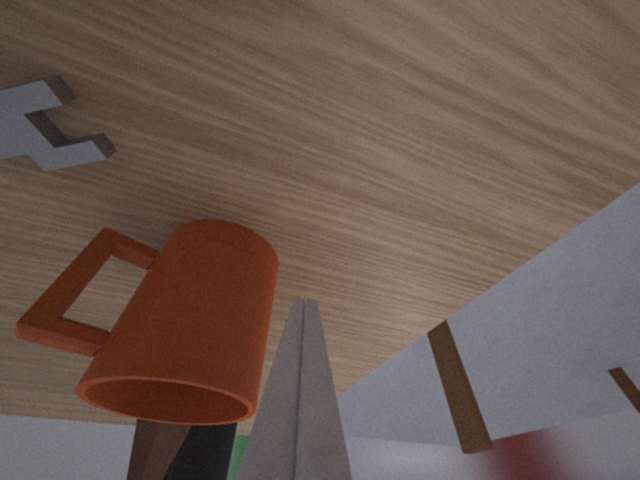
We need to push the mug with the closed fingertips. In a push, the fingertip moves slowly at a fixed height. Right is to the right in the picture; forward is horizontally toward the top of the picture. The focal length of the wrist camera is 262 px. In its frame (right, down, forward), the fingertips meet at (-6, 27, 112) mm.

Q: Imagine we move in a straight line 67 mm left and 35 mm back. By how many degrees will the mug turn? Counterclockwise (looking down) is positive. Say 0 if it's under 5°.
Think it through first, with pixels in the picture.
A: The push goes from (305, 303) to (179, 339).
In the picture, it goes mostly left.
The center of mass is at (197, 304). Projected to the push's height, it's at (184, 338).
The push's line passes through the center of mass.
Pushing left, through the center of mass, slides it with almost no turn.
Answer: 0

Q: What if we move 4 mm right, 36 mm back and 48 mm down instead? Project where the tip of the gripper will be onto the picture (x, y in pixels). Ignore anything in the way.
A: (317, 269)

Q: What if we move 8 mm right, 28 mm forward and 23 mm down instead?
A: (325, 217)
